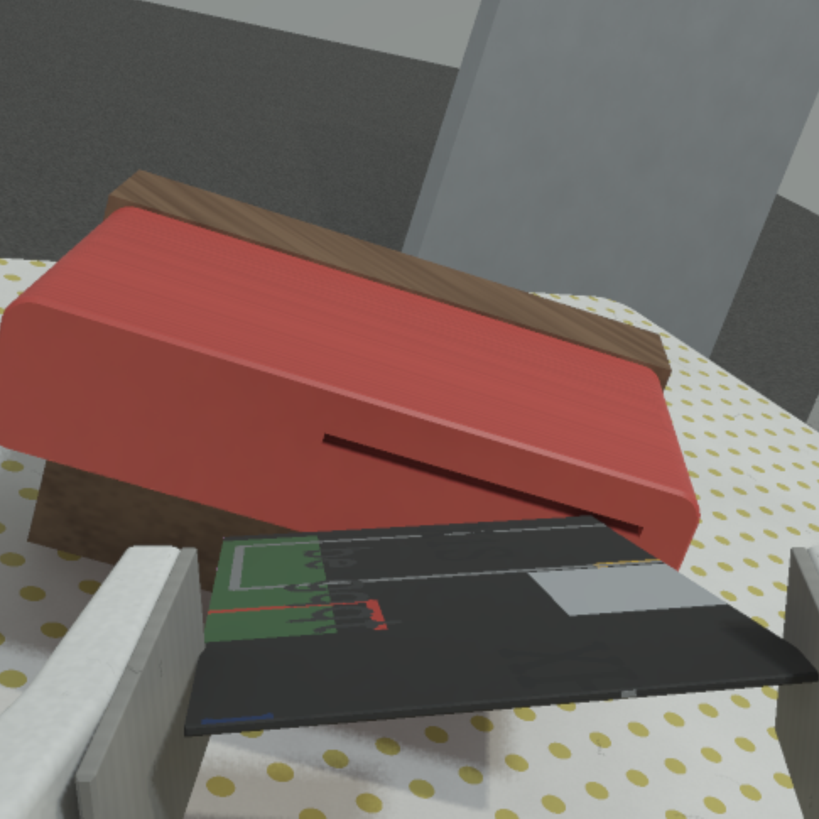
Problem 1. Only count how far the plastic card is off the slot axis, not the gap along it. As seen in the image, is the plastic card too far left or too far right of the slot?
Too far left
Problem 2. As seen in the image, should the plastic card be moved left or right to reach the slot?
Right
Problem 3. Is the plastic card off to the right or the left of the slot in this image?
The left
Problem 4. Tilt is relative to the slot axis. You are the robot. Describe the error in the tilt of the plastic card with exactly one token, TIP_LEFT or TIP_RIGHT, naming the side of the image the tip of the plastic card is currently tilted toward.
TIP_LEFT
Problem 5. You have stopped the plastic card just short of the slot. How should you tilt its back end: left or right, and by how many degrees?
Left, 8°
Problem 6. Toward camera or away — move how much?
3.4 mm away from the camera.
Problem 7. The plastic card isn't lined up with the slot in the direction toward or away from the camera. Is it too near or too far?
Too near
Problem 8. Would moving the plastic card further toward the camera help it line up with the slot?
No
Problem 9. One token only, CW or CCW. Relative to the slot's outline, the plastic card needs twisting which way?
CW
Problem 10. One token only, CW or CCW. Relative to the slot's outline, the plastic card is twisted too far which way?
CCW
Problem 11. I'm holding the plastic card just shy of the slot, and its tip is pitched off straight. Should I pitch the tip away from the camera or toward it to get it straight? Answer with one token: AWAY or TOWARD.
TOWARD
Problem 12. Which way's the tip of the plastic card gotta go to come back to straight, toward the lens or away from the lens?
Toward
